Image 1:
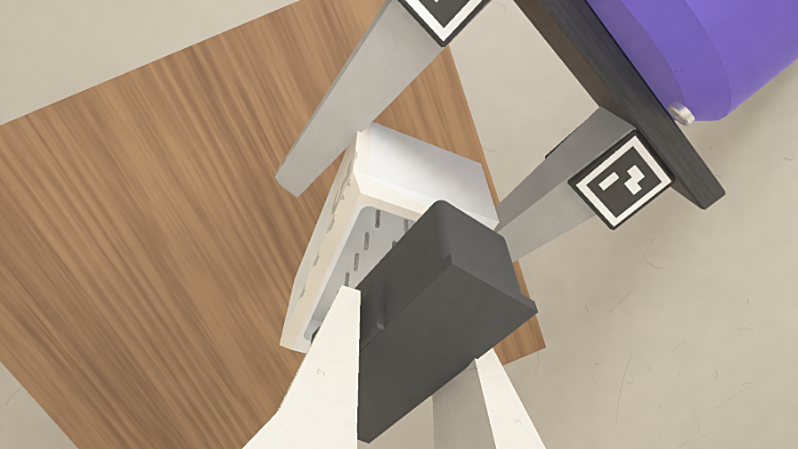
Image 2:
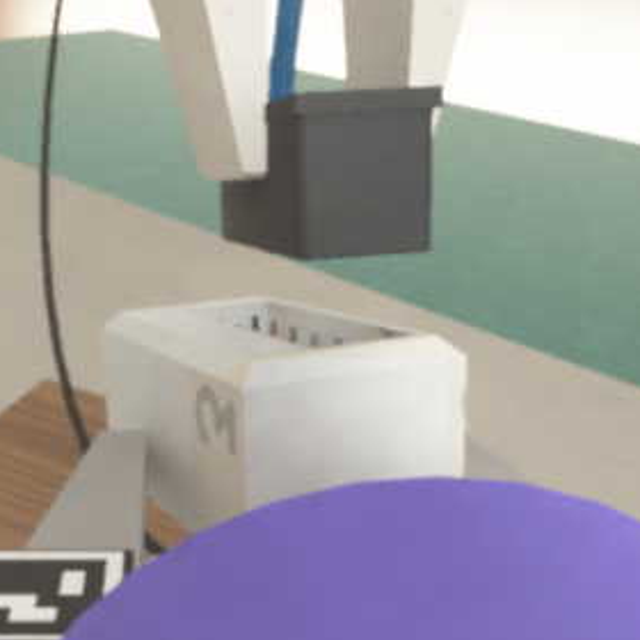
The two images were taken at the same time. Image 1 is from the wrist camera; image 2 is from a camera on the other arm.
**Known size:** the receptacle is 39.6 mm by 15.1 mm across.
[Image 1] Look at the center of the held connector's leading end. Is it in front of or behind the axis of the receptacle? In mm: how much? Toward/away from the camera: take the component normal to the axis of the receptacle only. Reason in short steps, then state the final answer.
Image 1: leading end at (401, 291), receptacle at (364, 289)
Image 2: leading end at (310, 244), receptacle at (284, 320)
Let g be the gap along the axis, d the offset away from image 1's camera, and s the offset to the right in image 1
s ≈ 7.0 mm
In image 1 it looks 0.1 mm out along the axis: 0.7 g + 0.72 d - 0.04 s = 0.1
In image 2 it looks 9.2 mm out along the axis: 0.99 g + 0.1 d - 0.12 s = 9.2
Solving: g = 11.2 mm, d = -10.3 mm
Answer: In front, 10.3 mm
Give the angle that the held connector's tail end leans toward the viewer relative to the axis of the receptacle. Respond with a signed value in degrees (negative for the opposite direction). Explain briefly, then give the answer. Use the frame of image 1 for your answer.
If it were straight, the held connector would be seen about 44° from end-on
It's seen about 45° from end-on
Its tail end leans 45 - 44 = 1° away from the viewer, so its leading end points toward the viewer
Answer: -1
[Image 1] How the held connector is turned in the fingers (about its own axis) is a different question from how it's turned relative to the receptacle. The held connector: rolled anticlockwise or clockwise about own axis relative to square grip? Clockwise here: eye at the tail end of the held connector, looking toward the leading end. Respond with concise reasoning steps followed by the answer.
Across its leading end, its midline runs from (366, 274) to (433, 308)
Square in the fingers, that would run from (362, 279) to (437, 303)
So it's rolled about 12° clockwise
Answer: Clockwise
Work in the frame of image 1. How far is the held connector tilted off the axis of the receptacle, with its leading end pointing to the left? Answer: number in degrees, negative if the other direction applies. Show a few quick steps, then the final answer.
Leading end at (401, 291)
10 mm back along its center line: (402, 336)
If it were straight, that would be at (402, 336)
The difference has a component of 0.0 px to the right
At about 6.31 px/mm, that's 0.0 / 6.31 = 0.0 mm
Its tail end leans asin(0.0 / 10) = 0° that way
Answer: 0
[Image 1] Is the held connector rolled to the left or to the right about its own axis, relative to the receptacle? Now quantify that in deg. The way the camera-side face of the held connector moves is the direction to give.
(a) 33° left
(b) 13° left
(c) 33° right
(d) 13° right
d
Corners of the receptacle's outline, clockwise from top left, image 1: (363, 203), (438, 229), (364, 354), (301, 338)
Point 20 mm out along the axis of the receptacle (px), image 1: (359, 370)
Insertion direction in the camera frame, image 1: [-0.02, -0.60, 0.80]
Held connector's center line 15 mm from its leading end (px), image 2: (308, 117)
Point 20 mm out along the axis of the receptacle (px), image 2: (282, 172)
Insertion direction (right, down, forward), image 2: [0.05, 0.97, 0.24]
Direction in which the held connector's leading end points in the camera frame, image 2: [0.06, 0.97, 0.24]
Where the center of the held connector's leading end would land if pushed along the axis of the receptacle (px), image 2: (312, 335)
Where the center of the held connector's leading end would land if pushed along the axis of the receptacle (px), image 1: (400, 250)
